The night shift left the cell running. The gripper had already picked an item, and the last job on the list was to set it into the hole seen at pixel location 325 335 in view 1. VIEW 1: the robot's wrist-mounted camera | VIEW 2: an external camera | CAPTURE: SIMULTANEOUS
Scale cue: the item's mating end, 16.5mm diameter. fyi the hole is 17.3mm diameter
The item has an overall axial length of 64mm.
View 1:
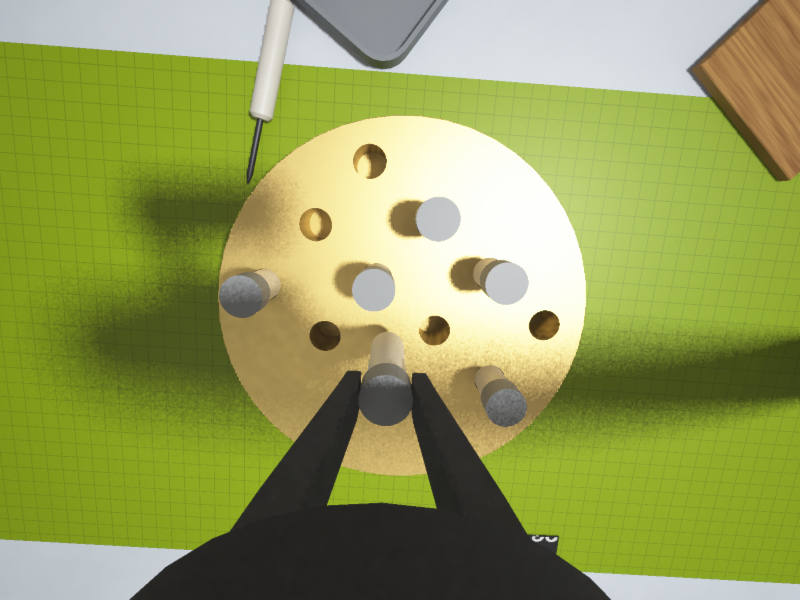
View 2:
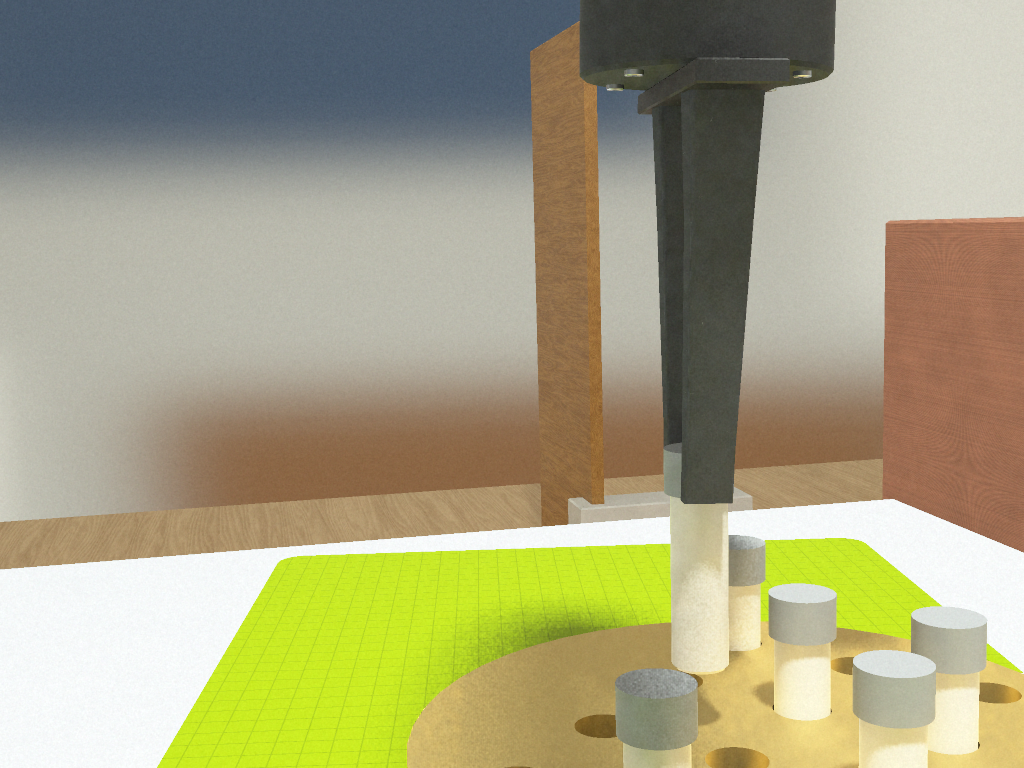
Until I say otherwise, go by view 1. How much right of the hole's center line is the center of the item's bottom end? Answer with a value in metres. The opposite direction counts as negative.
0.0334

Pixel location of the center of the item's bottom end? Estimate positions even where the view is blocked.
(387, 346)

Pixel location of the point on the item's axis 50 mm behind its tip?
(386, 385)

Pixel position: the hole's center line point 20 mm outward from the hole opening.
(318, 346)

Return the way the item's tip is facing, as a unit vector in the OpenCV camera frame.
[-0.01, -0.20, 0.98]

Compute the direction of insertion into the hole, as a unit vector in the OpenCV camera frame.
[-0.01, -0.20, 0.98]

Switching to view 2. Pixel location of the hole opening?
(675, 680)

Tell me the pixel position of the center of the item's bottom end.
(700, 665)

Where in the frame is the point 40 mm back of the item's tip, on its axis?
(699, 530)

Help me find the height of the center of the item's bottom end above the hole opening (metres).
0.0177 m

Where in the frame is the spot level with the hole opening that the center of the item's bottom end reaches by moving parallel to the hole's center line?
(700, 723)

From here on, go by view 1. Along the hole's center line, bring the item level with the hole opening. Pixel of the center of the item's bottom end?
(387, 336)
